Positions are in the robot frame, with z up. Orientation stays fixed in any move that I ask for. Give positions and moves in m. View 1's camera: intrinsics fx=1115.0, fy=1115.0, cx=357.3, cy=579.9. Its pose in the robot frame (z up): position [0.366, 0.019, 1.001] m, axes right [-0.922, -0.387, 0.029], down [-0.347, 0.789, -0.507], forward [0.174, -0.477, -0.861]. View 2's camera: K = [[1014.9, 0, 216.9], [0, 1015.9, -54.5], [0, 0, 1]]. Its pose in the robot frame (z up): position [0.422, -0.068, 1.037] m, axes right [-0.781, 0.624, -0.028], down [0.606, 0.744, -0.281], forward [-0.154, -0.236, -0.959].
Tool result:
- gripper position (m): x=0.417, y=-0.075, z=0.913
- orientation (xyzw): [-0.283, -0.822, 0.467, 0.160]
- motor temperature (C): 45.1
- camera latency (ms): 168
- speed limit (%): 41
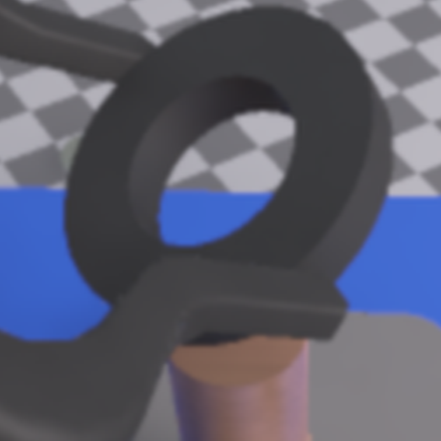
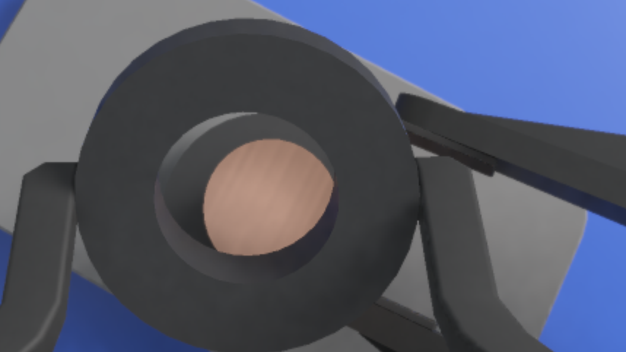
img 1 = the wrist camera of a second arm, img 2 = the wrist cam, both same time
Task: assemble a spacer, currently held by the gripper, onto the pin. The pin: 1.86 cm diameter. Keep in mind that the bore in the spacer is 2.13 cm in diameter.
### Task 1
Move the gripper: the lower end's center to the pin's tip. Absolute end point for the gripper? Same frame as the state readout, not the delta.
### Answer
x=0.416, y=-0.070, z=0.895
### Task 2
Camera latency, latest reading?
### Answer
168 ms
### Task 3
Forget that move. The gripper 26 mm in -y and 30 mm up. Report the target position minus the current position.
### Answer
x=0.000, y=-0.026, z=0.030
